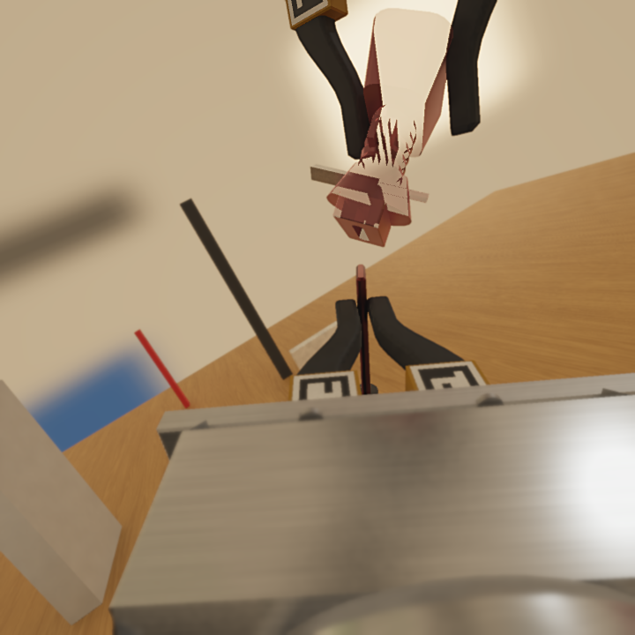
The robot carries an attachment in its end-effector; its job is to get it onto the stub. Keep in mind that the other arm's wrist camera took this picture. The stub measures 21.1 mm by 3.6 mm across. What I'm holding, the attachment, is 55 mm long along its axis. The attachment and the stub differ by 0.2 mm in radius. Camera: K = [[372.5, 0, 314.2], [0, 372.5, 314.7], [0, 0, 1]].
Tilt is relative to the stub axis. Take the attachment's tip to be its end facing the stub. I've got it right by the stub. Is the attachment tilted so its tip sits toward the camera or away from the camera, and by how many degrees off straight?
Tip toward the camera, 20°

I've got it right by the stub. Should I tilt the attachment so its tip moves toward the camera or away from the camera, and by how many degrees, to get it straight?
Tip away from the camera, 20°

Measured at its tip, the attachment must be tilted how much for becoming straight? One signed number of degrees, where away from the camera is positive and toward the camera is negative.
+20°

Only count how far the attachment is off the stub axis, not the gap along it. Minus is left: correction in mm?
-0.7 mm

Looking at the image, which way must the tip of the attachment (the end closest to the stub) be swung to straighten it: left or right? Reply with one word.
right

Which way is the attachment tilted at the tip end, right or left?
Left
